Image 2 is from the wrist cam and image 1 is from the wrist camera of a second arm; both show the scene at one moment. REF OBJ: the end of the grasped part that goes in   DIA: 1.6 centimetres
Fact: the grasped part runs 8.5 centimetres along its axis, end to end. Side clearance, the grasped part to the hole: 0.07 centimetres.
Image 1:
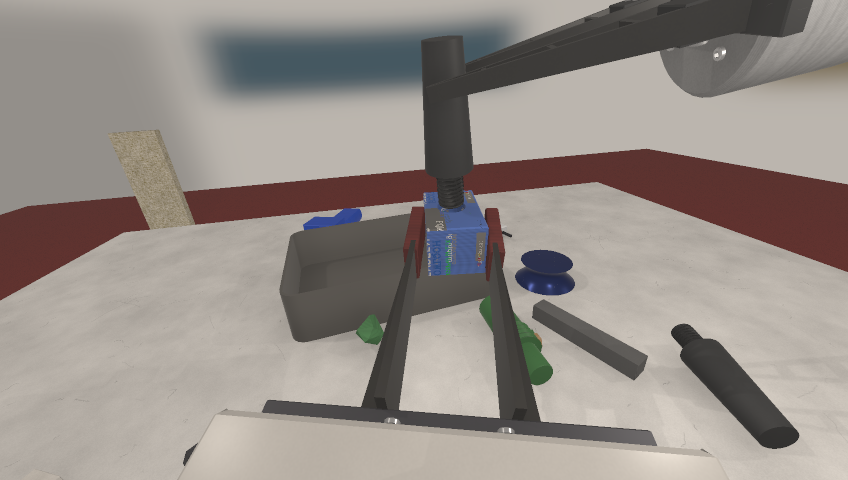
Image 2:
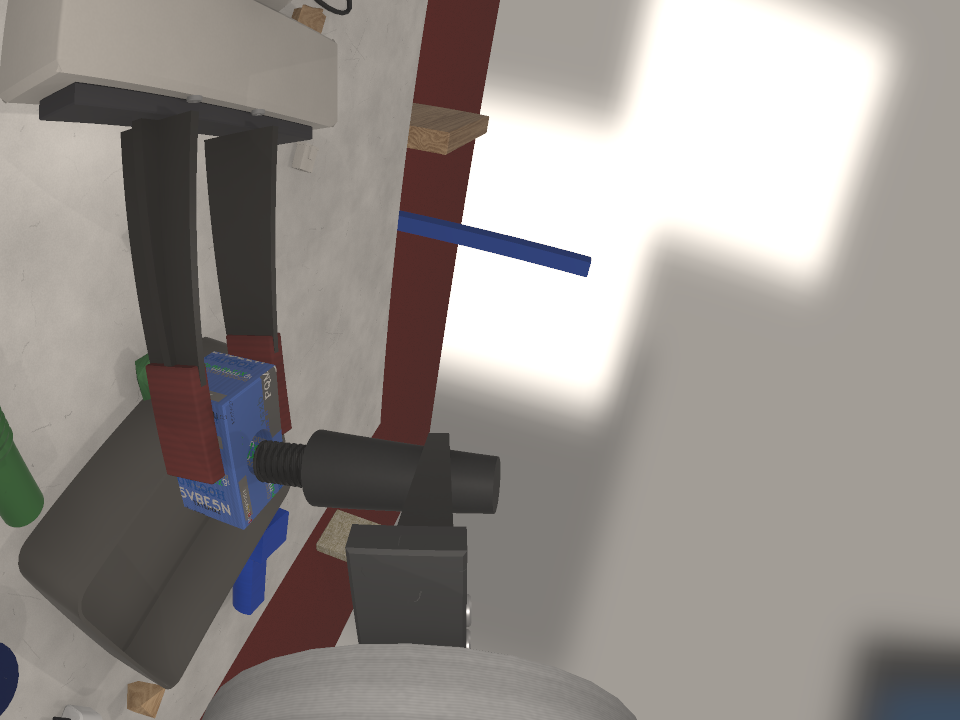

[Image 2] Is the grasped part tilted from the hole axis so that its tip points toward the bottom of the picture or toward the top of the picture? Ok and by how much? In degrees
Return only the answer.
Down, 8°
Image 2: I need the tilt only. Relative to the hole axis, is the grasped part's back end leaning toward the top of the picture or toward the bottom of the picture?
Up
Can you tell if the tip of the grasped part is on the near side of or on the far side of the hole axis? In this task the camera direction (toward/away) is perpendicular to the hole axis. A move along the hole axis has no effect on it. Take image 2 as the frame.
Far side
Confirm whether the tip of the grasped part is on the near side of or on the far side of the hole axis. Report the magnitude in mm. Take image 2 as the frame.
Far side, 1.9 mm
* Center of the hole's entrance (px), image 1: (451, 206)
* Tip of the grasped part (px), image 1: (451, 202)
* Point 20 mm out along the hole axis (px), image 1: (451, 174)
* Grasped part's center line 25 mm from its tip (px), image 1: (449, 164)
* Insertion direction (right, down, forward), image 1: [0.04, 0.87, 0.50]
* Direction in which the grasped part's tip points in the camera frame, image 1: [0.10, 0.79, 0.60]
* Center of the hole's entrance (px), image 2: (260, 452)
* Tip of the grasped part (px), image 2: (263, 460)
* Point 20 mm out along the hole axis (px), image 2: (307, 465)
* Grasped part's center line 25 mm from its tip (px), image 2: (323, 468)
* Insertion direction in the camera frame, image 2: [-0.97, -0.18, 0.17]
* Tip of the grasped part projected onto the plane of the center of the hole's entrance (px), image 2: (260, 460)
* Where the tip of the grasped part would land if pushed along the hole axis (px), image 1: (451, 204)
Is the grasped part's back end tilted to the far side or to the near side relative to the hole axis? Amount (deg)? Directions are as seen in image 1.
Near side, 7°
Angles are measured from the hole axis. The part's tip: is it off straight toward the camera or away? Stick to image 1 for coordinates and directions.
Away, by 7°.
